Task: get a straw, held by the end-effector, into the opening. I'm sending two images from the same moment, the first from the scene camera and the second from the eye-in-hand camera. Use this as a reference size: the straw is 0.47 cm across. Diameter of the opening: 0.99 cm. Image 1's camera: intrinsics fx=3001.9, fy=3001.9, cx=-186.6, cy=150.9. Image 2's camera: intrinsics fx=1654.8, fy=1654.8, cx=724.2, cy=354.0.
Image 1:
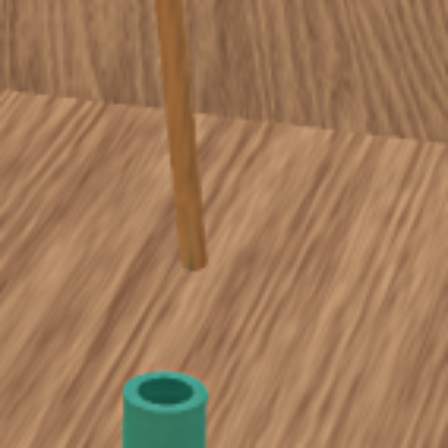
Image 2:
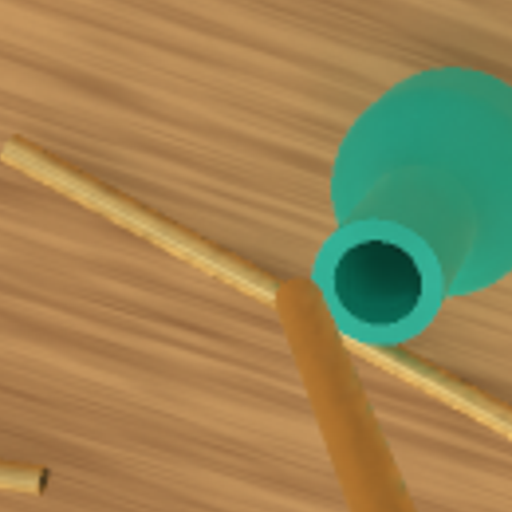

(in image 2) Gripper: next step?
Tilt the straw's rear end 20° to the left and 7° toward the top of the picture, pivoting on its tip. Move the straw 3 mm to the right and 5 mm toward the bottom of the picture. Then slide it straight in.
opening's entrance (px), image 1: (165,391)
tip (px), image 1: (194,260)
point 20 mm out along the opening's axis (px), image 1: (167,289)
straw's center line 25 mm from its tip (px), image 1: (184,160)
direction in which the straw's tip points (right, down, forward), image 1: [0.15, 0.70, 0.70]
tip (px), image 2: (298,300)
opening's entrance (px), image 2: (377,283)
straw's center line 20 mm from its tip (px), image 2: (332,384)
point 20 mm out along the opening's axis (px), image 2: (342,335)
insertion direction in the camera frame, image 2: [-0.02, -0.30, 0.95]
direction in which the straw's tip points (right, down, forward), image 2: [-0.37, -0.40, 0.84]
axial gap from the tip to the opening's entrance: 24 mm
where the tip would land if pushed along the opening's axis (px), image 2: (346,242)
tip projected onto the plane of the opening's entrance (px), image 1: (190,381)
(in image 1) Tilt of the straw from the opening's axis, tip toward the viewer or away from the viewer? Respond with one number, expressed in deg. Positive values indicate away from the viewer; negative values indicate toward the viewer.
+21
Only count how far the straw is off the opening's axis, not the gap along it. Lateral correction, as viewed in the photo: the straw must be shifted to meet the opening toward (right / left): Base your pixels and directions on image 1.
Left
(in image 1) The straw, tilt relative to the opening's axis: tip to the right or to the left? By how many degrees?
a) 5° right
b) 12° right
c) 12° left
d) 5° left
a
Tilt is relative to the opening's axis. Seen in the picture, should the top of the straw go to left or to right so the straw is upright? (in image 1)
right
